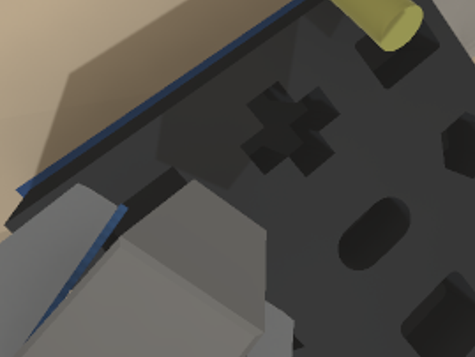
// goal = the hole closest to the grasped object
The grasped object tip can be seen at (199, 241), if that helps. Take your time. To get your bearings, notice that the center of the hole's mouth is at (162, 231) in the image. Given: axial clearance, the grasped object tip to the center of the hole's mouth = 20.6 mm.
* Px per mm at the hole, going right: 4.3
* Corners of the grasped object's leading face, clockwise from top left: (194, 183), (261, 230), (205, 299), (134, 252)

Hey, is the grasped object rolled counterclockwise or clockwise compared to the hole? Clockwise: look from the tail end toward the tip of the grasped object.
Counterclockwise

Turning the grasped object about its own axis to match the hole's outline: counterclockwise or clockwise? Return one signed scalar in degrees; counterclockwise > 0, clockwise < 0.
-13

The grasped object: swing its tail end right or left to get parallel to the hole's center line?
Right

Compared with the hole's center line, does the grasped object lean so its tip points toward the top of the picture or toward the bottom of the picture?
Down
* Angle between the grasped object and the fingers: 38°

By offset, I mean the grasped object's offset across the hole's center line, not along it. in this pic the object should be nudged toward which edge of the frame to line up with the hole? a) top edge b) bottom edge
b
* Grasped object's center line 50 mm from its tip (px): (170, 292)
